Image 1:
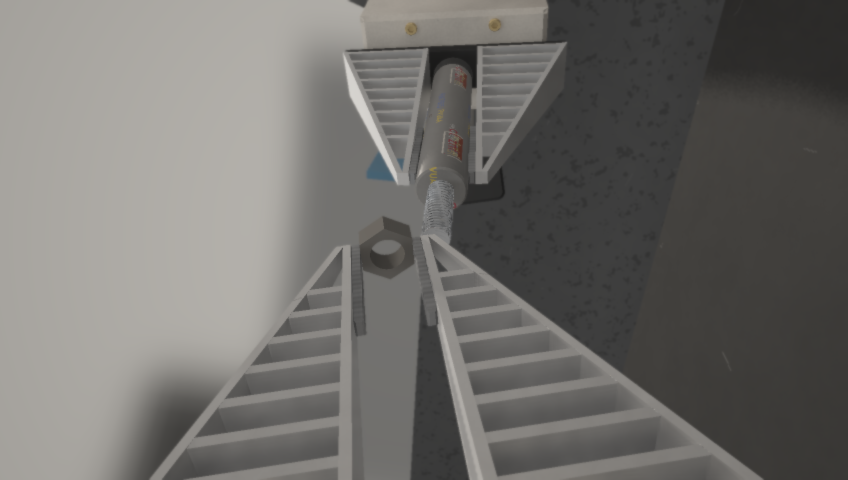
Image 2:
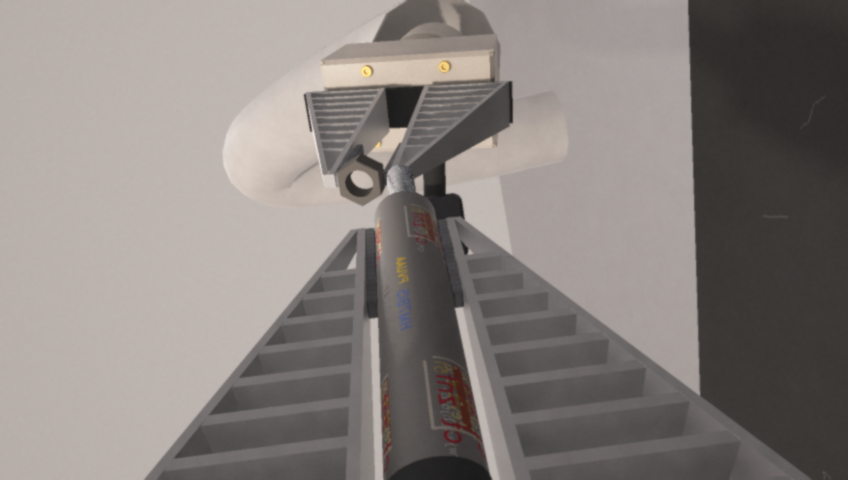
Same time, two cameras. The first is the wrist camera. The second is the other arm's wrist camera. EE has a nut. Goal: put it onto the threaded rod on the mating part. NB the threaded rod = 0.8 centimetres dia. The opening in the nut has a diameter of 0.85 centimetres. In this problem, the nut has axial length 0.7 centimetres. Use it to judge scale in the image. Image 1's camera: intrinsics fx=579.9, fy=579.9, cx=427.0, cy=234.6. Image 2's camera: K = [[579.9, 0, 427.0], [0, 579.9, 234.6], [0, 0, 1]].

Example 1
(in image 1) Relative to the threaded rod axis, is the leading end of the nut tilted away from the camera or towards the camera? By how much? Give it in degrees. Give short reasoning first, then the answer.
Leading end at (385, 240)
10 mm back along its center line: (388, 261)
If it were straight, that would be at (380, 266)
The difference has a component of 4.7 px towards the camera
At about 3.13 px/mm, that's 4.7 / 3.13 = 1.5 mm
Its rear end leans asin(1.5 / 10) = 9° that way, so its leading end points away from the camera
Final answer: Away, 9°

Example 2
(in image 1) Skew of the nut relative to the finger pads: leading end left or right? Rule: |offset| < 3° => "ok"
ok

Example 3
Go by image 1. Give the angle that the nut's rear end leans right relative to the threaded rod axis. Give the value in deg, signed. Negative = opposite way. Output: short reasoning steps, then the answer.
Leading end at (385, 240)
10 mm back along its center line: (388, 261)
If it were straight, that would be at (380, 266)
The difference has a component of 7.7 px right
At about 4.16 px/mm, that's 7.7 / 4.16 = 1.9 mm
Its rear end leans asin(1.9 / 10) = 11° that way, so its leading end points left
Final answer: 11
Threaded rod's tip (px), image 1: (435, 239)
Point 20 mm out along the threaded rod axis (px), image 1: (429, 292)
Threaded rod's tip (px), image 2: (400, 176)
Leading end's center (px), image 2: (359, 184)
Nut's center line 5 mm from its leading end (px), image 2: (362, 178)
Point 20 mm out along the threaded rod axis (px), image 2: (396, 148)
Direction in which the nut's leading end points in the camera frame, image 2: [-0.13, 0.45, -0.88]
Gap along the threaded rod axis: 3.5 mm
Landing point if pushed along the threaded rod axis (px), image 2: (359, 189)
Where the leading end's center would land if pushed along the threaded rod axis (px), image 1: (387, 232)
